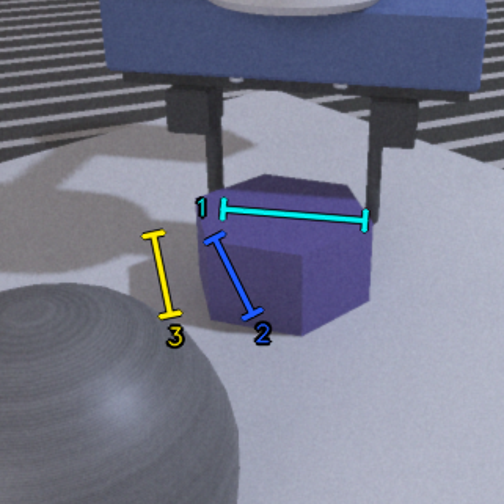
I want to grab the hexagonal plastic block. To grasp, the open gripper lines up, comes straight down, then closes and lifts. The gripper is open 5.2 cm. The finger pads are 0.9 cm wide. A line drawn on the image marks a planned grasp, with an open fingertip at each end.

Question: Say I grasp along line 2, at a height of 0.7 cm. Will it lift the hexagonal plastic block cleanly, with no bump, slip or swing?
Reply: No
